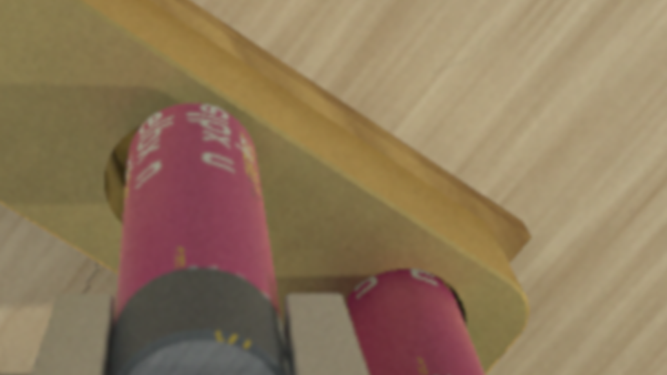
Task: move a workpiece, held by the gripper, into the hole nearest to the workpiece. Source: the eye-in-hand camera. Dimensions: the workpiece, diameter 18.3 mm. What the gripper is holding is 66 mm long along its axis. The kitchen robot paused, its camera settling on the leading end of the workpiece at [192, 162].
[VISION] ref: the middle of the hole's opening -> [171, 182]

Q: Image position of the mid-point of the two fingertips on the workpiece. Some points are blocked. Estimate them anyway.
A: [199, 336]
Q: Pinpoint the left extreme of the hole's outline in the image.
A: [103, 182]
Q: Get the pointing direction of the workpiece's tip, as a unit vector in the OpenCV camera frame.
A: [-0.02, -0.37, 0.93]
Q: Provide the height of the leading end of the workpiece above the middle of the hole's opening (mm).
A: 6
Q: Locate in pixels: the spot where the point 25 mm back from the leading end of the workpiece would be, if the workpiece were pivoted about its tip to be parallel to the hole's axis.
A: [192, 236]
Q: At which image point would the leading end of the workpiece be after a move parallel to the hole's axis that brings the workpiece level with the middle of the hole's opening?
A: [191, 146]
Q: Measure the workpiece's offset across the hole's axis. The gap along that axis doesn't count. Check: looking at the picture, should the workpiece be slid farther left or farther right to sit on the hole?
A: Farther left
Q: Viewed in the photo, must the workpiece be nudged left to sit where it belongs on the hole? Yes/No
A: Yes
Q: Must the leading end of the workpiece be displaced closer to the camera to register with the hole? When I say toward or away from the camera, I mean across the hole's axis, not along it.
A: No
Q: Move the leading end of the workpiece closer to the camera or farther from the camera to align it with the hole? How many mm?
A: 6 mm farther
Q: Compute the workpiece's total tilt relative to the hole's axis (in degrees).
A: 1
